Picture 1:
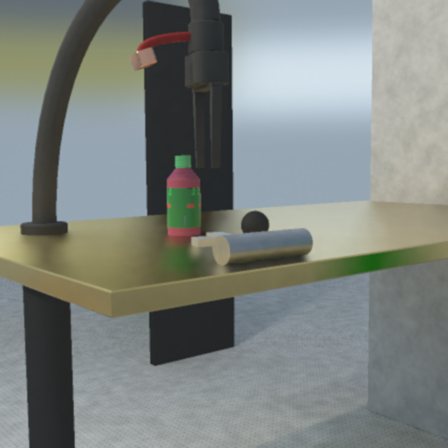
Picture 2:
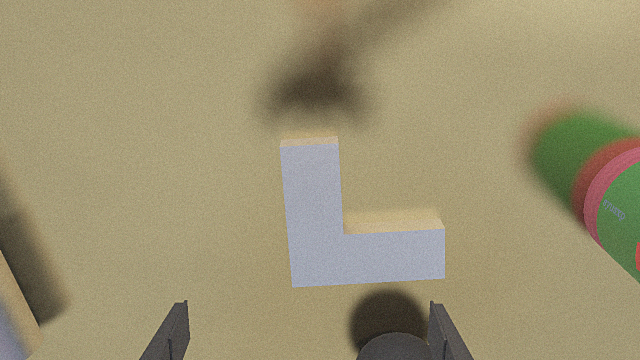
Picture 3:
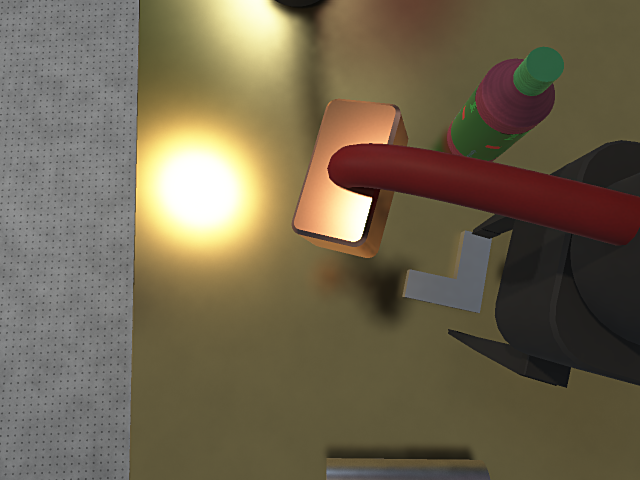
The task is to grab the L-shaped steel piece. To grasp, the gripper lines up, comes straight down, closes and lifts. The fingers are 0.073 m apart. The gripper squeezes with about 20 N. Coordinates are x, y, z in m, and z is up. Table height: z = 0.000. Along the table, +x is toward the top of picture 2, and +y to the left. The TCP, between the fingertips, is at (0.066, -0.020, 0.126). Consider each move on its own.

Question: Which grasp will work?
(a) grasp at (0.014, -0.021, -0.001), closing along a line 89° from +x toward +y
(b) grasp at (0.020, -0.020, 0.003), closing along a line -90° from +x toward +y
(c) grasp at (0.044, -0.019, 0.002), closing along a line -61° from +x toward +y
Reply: (c)

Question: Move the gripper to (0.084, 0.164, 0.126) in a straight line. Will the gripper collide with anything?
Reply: No.

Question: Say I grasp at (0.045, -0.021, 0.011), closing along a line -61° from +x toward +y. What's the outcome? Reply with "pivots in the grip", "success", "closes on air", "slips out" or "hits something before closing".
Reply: success

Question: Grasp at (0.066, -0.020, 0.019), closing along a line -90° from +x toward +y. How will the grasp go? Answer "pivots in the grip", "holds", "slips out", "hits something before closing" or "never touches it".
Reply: never touches it

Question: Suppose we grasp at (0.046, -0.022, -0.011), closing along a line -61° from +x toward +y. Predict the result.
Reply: A finger hits the table on the way in.

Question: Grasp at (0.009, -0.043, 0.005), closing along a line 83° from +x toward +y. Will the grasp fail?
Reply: Yes.

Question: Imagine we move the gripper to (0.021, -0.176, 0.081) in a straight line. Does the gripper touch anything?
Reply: Yes.
